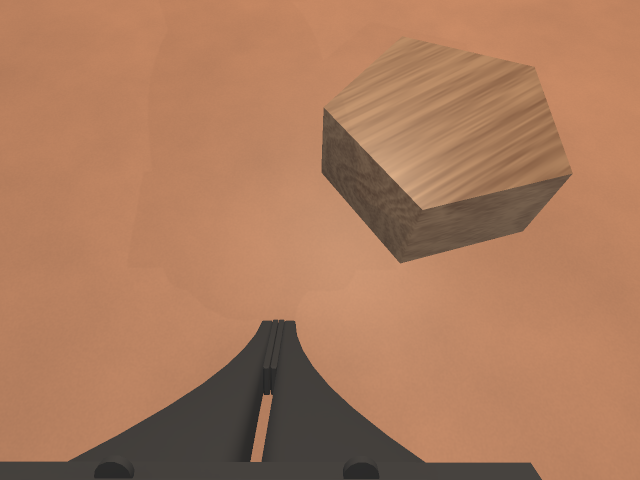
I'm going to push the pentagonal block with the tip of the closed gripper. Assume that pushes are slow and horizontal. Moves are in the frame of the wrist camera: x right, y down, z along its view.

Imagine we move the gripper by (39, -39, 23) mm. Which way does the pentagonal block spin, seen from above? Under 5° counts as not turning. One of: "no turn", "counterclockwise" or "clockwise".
no turn
